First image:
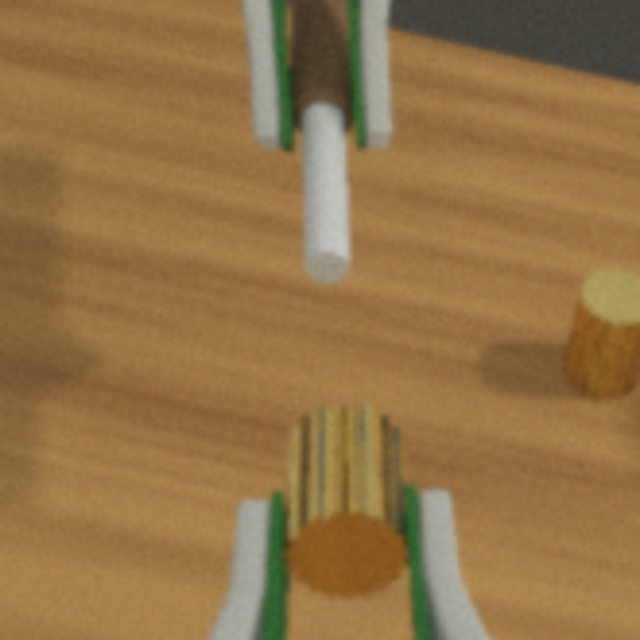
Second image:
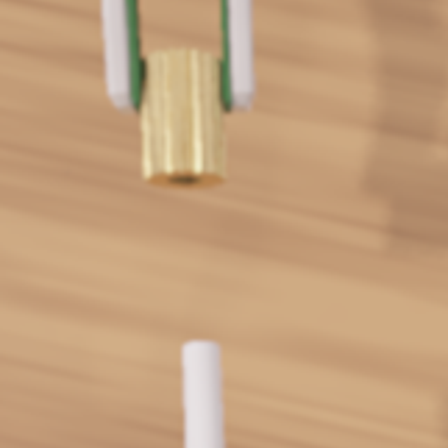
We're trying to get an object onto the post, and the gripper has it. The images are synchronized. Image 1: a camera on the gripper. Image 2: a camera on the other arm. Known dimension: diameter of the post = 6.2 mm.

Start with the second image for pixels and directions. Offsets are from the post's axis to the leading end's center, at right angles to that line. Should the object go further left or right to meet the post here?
right
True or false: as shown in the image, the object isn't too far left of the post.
False
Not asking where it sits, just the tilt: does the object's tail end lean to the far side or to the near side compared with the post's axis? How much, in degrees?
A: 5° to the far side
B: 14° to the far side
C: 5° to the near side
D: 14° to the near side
D
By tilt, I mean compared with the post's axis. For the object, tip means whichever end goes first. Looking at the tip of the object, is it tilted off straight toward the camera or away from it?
Away
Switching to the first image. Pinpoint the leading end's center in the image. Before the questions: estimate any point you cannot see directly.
[346, 446]
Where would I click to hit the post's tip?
[327, 267]
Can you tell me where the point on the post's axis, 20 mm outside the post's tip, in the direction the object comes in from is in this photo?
[330, 379]
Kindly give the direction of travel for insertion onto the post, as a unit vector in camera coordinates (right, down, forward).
[-0.10, -0.83, 0.55]
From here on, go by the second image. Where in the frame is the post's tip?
[201, 347]
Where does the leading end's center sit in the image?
[185, 180]
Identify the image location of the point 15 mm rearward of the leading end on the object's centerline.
[182, 94]
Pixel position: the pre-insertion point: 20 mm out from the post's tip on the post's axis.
[197, 239]
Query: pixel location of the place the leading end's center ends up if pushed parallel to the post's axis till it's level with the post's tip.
[191, 347]
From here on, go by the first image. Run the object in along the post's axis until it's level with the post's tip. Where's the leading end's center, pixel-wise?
[340, 267]
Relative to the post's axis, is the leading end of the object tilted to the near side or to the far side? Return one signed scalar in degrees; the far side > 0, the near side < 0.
14
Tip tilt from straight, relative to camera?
14° away from the camera.
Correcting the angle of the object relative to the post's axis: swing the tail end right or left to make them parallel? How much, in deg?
1° right
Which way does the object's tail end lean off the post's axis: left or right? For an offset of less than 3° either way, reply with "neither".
neither
